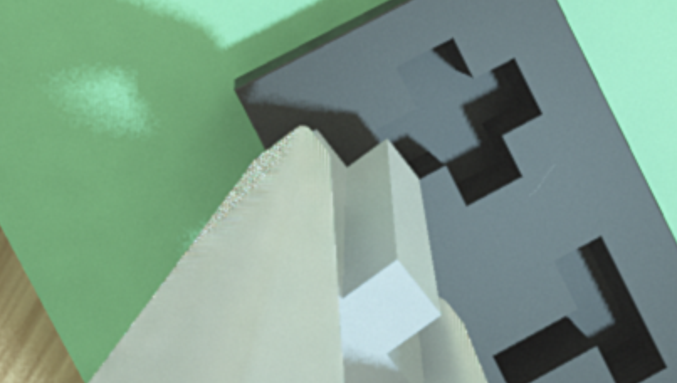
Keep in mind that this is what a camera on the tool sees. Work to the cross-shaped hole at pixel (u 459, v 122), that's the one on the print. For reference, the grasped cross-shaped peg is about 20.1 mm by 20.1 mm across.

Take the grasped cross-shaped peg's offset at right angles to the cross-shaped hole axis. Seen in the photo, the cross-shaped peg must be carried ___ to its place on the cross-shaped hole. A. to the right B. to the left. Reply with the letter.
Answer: A
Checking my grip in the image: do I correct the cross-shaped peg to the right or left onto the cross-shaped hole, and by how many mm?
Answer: Right, 17.5 mm
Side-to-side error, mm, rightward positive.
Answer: -17.5 mm
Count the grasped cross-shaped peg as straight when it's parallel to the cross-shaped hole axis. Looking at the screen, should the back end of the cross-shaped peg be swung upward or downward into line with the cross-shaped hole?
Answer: upward
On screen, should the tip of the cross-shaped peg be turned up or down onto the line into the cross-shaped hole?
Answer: down
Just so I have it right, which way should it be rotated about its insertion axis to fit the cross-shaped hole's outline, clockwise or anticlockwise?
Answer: Clockwise
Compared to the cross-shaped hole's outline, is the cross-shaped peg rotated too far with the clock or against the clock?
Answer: against
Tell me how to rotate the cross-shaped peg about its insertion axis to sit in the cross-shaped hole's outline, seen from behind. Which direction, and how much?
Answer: Clockwise, 11 degrees
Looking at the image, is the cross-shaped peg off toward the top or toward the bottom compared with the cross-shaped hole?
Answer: It's off toward the bottom of the image.
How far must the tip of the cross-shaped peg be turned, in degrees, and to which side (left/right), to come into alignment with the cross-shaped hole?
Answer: 6 degrees, left
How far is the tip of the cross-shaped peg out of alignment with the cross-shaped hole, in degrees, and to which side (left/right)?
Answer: 6 degrees, right
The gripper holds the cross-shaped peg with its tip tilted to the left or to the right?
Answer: The tip is tilted to the right.
